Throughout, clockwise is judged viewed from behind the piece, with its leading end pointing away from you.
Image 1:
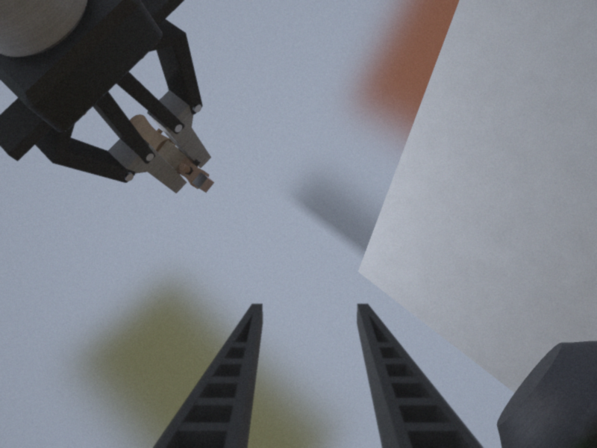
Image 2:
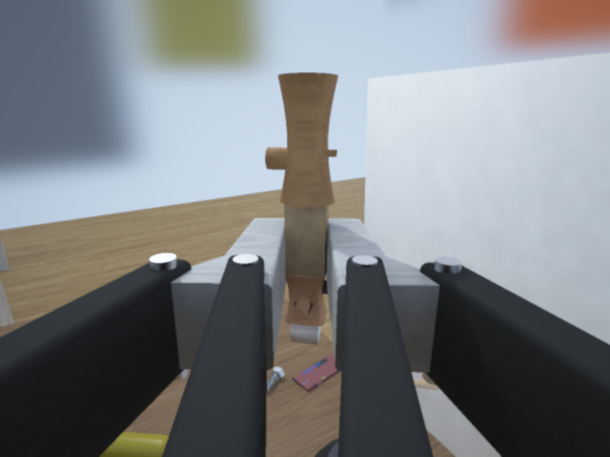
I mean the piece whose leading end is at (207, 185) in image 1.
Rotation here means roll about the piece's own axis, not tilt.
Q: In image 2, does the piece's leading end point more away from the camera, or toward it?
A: away

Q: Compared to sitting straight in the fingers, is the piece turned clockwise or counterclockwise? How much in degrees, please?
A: clockwise, 8.7°
